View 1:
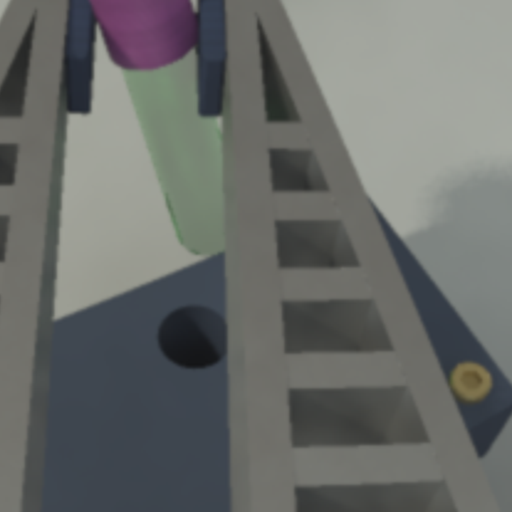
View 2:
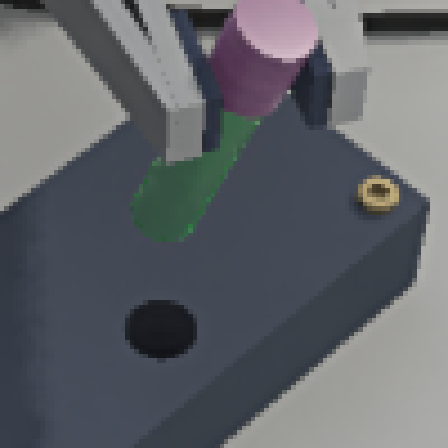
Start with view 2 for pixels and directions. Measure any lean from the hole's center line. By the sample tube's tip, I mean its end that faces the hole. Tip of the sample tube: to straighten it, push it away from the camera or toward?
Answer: Toward
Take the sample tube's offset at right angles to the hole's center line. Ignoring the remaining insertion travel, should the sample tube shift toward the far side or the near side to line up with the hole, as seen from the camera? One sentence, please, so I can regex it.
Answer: It should shift toward the far side.
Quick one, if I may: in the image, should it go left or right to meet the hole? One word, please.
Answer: right
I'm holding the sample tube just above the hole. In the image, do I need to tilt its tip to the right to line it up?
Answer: Yes
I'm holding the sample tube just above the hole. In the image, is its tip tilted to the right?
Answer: No
